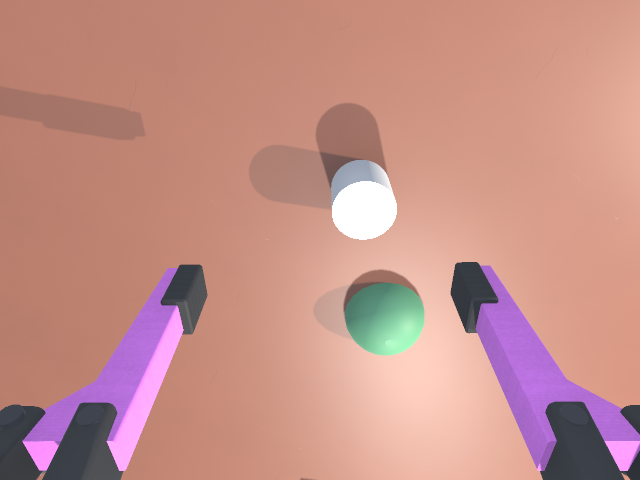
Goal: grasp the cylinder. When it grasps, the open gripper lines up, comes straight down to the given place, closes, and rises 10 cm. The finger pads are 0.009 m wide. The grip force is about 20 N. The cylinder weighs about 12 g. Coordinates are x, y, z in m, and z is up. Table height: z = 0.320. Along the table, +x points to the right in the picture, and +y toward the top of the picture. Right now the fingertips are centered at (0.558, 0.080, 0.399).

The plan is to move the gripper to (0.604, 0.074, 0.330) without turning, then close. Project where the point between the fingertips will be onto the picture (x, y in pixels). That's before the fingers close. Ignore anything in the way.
(431, 199)

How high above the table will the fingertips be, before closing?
0.010 m

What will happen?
A finger hits the cylinder on the way in.
